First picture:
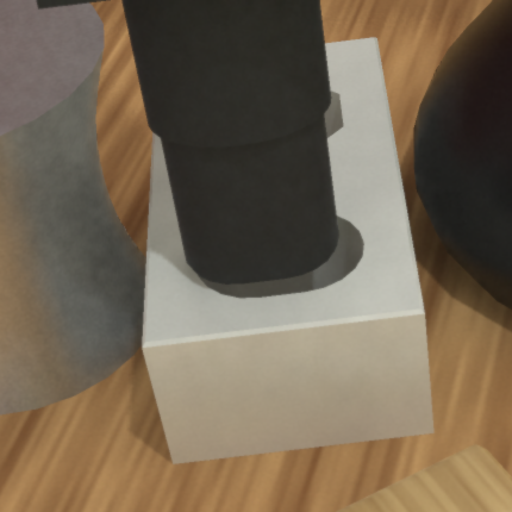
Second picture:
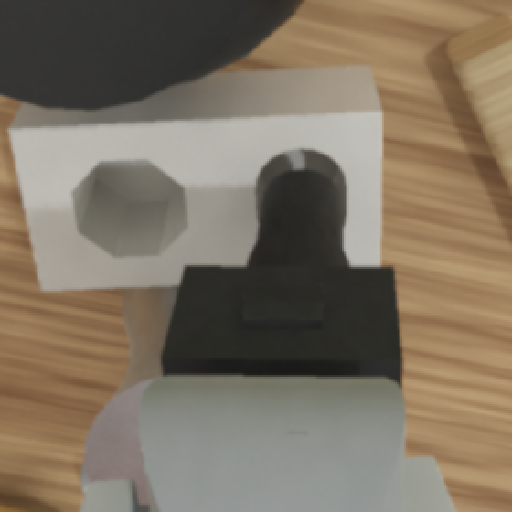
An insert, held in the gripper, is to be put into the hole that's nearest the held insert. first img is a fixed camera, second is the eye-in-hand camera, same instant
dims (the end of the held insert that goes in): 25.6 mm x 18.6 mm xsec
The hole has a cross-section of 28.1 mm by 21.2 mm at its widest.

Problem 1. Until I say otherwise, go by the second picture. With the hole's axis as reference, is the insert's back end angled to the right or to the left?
Left
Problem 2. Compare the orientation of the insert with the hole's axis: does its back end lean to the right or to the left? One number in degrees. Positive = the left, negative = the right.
4.3
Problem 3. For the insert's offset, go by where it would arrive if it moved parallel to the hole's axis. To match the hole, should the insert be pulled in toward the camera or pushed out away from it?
Pulled in
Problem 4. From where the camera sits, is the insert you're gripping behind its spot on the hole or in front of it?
Behind
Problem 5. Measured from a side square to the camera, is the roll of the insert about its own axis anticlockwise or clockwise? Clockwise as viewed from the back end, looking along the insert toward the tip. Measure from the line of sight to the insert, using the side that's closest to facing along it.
Anticlockwise
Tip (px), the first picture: (262,250)
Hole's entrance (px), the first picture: (279,253)
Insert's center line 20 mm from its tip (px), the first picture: (245,144)
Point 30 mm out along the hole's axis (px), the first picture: (254,99)
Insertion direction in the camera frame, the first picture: [0.10, 0.72, 0.68]
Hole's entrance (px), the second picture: (301,202)
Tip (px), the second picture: (302,214)
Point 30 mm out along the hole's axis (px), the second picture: (307,276)
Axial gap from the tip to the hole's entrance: 1 mm
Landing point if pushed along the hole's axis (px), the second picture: (302,211)
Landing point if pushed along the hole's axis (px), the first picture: (263,256)
